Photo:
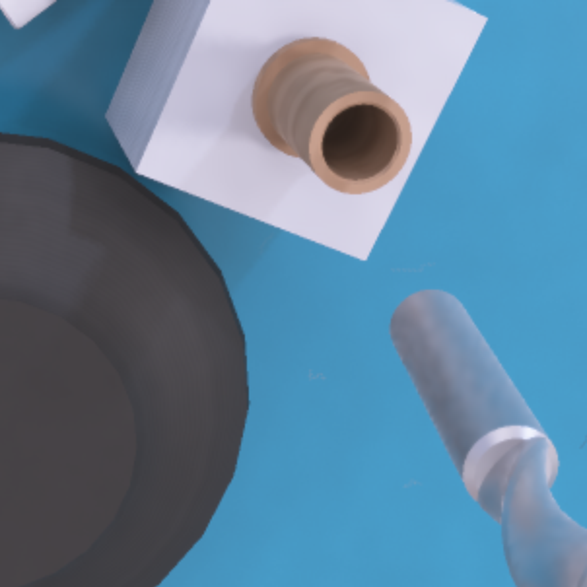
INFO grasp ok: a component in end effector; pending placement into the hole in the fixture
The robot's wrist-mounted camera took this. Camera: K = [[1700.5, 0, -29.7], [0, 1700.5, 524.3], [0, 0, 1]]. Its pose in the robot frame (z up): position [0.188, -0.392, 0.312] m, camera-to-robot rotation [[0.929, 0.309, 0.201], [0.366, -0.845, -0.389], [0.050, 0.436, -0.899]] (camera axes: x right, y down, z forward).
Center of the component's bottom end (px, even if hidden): (426, 323)
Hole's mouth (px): (360, 143)
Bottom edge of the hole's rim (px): (356, 181)
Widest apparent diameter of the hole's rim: 80 px
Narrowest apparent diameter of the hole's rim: 71 px
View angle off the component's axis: 22°
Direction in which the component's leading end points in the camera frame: [0.05, -0.44, 0.90]
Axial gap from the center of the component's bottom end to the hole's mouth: 2.00 cm
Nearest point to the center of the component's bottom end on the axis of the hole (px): (396, 176)
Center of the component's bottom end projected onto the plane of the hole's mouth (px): (390, 282)

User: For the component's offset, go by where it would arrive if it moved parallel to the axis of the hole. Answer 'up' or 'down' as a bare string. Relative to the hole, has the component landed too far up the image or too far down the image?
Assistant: down

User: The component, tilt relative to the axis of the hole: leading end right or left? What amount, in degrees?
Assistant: 6° right

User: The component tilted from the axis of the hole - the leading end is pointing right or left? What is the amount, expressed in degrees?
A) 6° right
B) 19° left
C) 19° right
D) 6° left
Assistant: A

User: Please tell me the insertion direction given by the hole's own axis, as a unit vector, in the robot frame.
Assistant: [0.00, 0.00, -1.00]

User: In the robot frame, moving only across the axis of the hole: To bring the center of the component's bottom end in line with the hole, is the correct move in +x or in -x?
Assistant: -x
